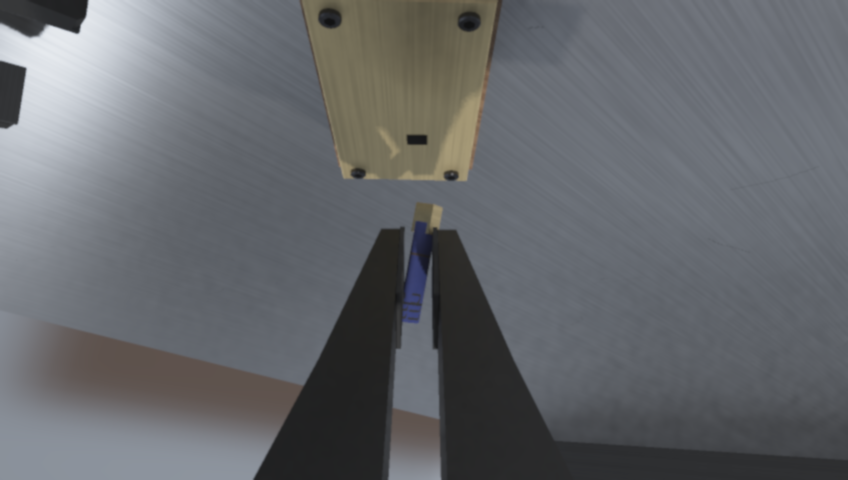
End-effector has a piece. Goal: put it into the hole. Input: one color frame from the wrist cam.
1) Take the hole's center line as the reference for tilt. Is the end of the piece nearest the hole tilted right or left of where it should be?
right
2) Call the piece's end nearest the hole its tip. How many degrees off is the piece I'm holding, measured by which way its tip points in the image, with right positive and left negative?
9.1°
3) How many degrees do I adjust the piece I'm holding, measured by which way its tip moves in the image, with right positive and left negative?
-9.1°
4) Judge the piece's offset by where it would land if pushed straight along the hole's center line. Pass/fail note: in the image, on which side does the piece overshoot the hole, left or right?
Right
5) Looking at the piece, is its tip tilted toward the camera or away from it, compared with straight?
toward
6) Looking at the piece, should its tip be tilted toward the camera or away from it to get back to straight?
away
